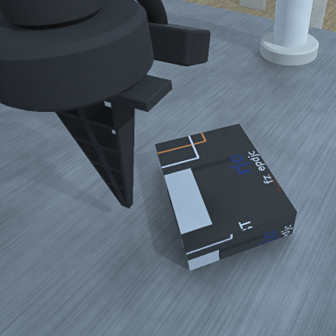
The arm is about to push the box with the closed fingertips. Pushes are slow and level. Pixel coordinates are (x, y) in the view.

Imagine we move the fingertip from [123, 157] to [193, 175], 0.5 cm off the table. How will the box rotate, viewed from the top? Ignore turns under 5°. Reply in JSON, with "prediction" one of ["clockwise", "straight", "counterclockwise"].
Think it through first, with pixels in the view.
In the view, it goes mostly right.
The center of mass is at [218, 185]. Projected to the push's height, it's at [218, 192].
The push's line passes above the center of mass.
Pushing right, above the center of mass, turns it clockwise.
Answer: {"prediction": "clockwise"}
